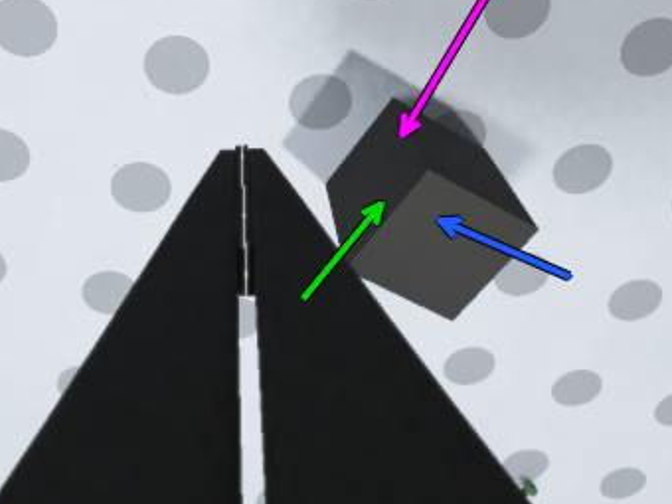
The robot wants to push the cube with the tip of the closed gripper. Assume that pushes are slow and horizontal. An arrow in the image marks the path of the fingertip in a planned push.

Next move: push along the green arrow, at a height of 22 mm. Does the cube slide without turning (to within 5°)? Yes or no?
No

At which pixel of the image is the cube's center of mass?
(421, 204)

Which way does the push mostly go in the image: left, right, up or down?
up
